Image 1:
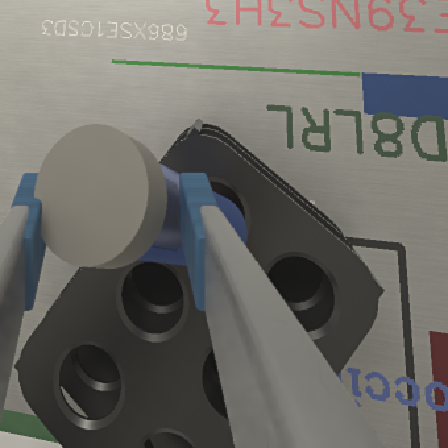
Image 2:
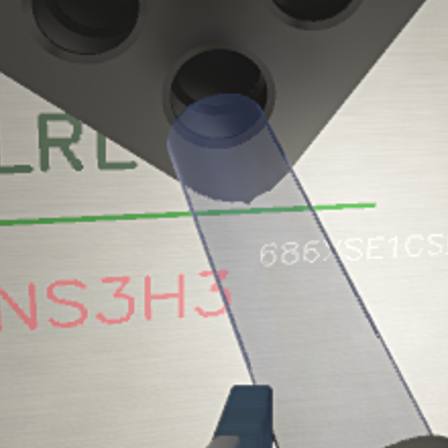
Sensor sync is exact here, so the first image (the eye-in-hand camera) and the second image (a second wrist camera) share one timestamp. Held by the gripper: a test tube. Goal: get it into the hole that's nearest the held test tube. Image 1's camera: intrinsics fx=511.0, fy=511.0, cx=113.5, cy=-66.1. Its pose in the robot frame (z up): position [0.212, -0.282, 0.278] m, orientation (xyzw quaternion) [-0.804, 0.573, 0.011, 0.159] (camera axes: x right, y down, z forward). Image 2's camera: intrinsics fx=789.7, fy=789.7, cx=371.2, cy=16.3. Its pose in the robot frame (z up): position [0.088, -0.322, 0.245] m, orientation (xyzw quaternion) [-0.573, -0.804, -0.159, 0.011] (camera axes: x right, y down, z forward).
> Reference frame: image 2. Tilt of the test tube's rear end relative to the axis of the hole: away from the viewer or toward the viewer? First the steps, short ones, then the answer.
Tip at (216,130)
50 mm back along its center line: (290,297)
If it were straight, that would be at (219,239)
The difference has a component of 77.8 px away from the viewer
At about 4.93 px/mm, that's 77.8 / 4.93 = 15.8 mm
Its rear end leans asin(15.8 / 50) = 18° that way, so its tip points toward the viewer
So: Away
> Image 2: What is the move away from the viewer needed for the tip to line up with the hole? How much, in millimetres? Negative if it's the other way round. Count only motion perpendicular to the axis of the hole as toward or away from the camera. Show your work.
Image 2: tip at (216,130), hole at (219,96)
Image 1: tip at (215,231), hole at (213,216)
Let g be the gap along the axis, d the offset away from image 2's camera, and s the offset to the right in image 2
s ≈ -1.1 mm
In image 2 it looks 7.9 mm out along the axis: 0.34 g + 0.94 d + 0.01 s = 7.9
In image 1 it looks 4.6 mm out along the axis: 0.25 g - 0.96 d + 0.09 s = 4.6
Solving: g = 21.4 mm, d = 0.7 mm
So: -0.7
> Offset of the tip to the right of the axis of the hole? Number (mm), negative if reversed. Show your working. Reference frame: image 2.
Tip at (216,130), hole at (219,96)
Gap along the axis ≈ 21.5 mm
Pushed straight in, it lands at (215,99)
Its miss has a component of 4.4 px to the left
Scale that way ≈ 3.92 px/mm
Offset = 4.4 / 3.92 = 1.1 mm
So: -1.1
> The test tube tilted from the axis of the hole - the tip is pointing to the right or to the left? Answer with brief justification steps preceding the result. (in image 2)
Tip at (216,130)
50 mm back along its center line: (290,297)
If it were straight, that would be at (219,239)
The difference has a component of 70.5 px to the right
At about 5.6 px/mm, that's 70.5 / 5.6 = 12.6 mm
Its rear end leans asin(12.6 / 50) = 15° that way, so its tip points to the left
So: Left
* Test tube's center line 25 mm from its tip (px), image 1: (194,224)
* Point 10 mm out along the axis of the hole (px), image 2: (220,110)
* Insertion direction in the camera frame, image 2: [-0.20, -0.24, 0.95]
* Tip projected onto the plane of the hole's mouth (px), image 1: (216,214)
